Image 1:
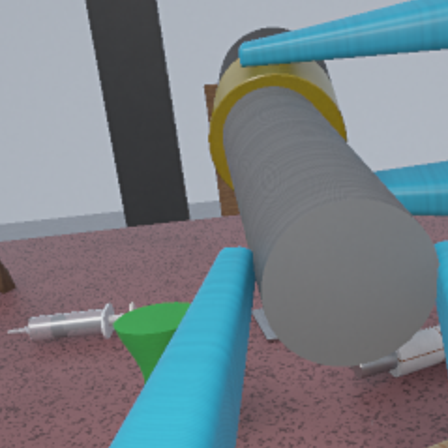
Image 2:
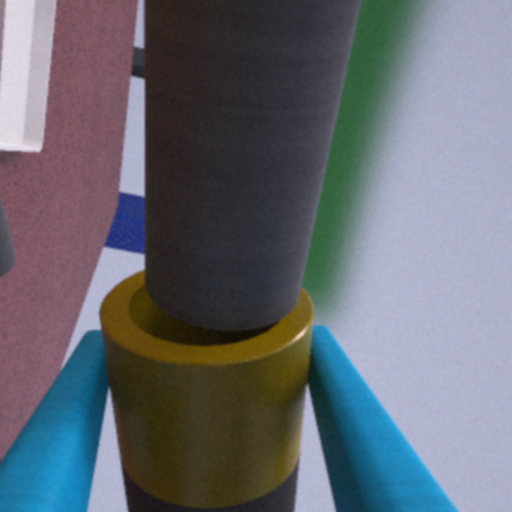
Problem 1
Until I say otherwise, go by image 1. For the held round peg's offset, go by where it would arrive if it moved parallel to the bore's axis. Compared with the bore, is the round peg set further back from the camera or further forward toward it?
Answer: Further forward
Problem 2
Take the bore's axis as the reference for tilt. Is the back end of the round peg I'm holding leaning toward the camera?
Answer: Yes.
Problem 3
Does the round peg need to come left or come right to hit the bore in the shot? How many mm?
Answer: Right, 1.2 mm
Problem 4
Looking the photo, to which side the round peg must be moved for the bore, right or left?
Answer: Right
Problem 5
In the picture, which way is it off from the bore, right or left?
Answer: left
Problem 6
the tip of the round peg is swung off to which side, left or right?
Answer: left
